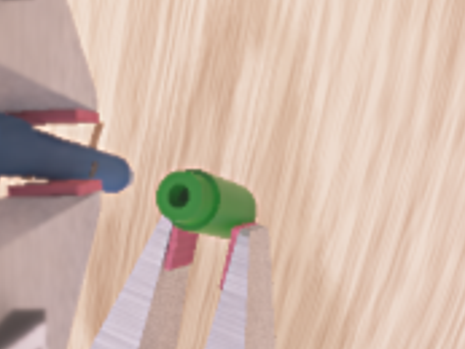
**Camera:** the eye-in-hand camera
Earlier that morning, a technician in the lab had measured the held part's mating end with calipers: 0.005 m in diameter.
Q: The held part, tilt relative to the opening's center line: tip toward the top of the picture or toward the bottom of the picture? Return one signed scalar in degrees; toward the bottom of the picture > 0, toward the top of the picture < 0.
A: -1

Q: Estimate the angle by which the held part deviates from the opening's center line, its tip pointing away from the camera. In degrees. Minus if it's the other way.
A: 8

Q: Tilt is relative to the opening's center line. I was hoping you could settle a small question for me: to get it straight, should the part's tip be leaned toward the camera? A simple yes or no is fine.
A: Yes

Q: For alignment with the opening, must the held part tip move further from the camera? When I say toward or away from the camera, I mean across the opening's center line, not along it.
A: No

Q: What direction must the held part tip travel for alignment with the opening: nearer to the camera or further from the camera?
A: Nearer
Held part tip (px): (124,177)
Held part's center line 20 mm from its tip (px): (81,166)
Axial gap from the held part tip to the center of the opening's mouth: 19 mm
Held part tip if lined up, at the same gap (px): (136,183)
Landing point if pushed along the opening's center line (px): (167,190)
